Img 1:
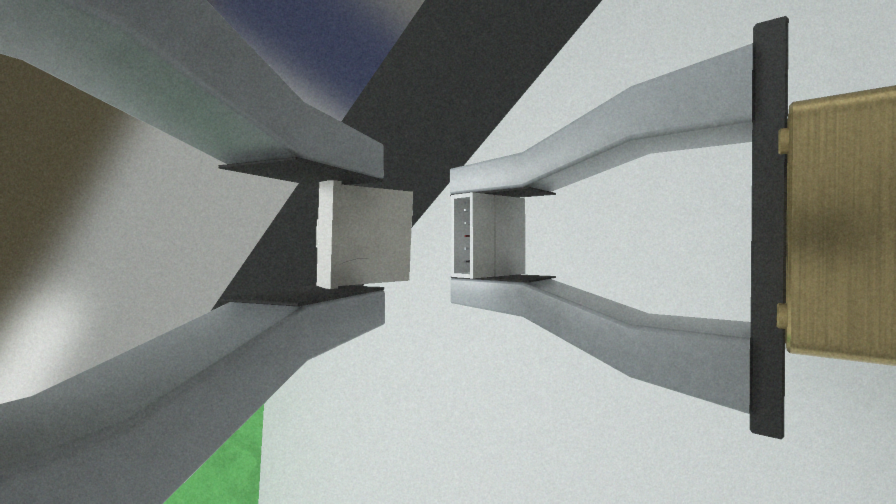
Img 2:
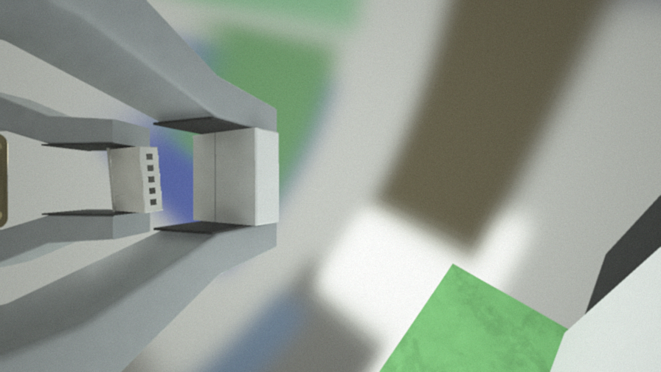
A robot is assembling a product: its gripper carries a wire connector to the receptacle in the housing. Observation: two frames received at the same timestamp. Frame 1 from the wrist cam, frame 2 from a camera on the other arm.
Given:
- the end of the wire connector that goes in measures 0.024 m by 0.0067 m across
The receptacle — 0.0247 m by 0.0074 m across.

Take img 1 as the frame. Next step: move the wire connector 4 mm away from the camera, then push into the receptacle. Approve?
Not yet. Twist the wire connector 5° counterclockwise, as seen from its rear end. Then make that move, and slide it straight in.

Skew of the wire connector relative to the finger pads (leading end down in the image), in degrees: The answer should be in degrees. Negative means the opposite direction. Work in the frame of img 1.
0

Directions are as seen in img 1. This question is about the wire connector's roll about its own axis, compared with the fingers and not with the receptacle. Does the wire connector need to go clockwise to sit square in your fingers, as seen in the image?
No

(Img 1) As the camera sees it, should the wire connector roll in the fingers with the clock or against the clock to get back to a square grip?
against the clock
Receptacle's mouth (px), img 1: x=461, y=235
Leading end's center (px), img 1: x=404, y=235
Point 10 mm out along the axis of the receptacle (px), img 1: x=438, y=235
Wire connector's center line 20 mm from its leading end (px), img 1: x=338, y=234
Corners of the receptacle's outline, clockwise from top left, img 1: x=453, y=198, x=469, y=196, x=470, y=274, x=454, y=273
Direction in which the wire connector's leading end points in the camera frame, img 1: [0.74, -0.02, 0.67]
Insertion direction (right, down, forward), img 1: [0.73, -0.02, 0.68]
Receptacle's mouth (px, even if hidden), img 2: x=206, y=178
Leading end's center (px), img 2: x=151, y=179
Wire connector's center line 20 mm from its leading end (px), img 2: x=123, y=179
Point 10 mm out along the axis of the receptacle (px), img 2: x=187, y=178
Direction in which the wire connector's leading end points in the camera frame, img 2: [0.85, 0.00, -0.52]
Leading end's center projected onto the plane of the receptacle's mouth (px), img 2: x=196, y=178
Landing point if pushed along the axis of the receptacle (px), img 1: x=470, y=236
